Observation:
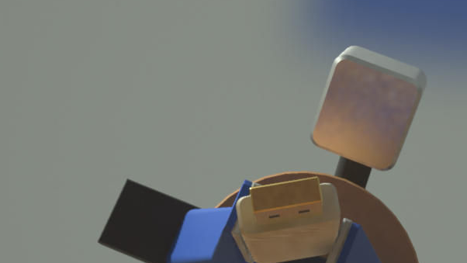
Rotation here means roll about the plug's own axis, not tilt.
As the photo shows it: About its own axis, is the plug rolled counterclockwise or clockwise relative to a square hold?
counterclockwise
